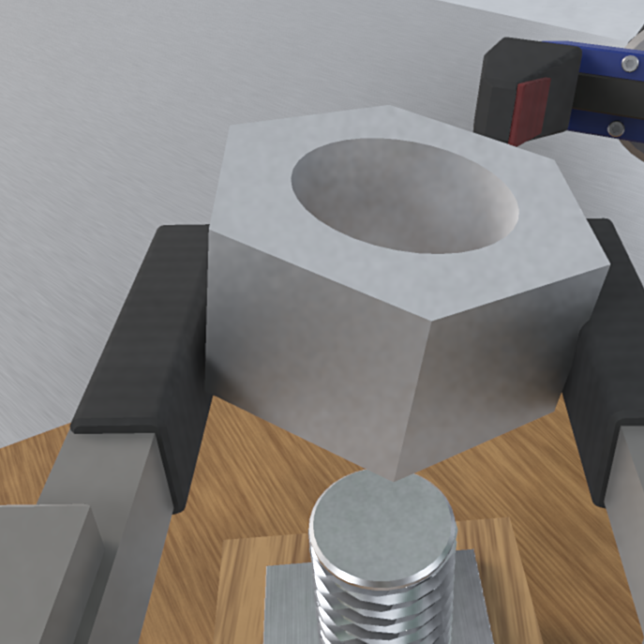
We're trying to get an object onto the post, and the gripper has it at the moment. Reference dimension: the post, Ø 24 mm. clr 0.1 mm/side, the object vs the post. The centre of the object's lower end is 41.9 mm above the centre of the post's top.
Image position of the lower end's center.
x=378, y=338
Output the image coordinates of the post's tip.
x=382, y=520
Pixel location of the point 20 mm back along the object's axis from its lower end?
x=405, y=192
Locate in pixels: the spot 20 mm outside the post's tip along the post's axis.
x=380, y=429
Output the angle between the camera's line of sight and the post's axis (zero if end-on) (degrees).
38 deg
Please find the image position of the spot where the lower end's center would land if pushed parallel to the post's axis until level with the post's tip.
x=383, y=555
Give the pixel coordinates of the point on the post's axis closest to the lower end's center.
x=377, y=306
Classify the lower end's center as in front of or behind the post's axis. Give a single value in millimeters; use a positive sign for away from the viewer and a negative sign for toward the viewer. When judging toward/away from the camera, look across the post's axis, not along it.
-6.4
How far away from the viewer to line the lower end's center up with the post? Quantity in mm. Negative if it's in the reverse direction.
6.4
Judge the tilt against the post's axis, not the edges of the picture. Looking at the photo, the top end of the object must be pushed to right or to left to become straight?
left
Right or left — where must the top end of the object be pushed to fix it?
It must be pushed to the left.
